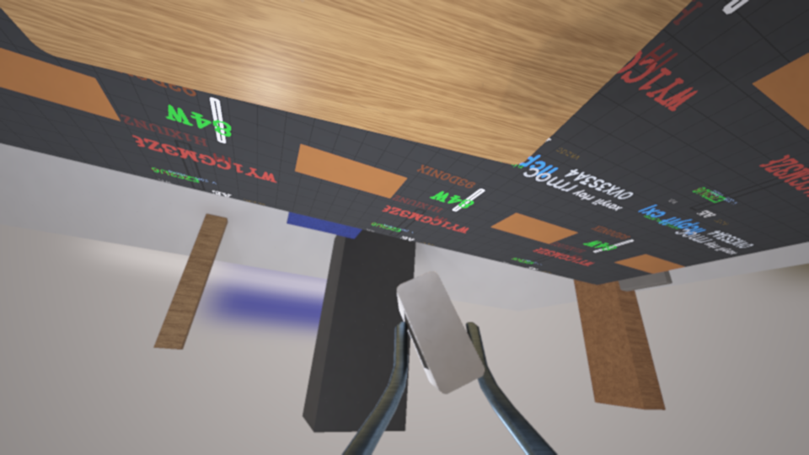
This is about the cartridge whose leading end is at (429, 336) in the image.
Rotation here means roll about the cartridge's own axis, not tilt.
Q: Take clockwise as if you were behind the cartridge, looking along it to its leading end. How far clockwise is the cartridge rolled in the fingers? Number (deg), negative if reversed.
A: -24

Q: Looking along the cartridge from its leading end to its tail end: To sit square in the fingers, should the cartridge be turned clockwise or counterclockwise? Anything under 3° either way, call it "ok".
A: counterclockwise

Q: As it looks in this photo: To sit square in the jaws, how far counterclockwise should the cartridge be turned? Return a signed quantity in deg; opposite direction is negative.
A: -24
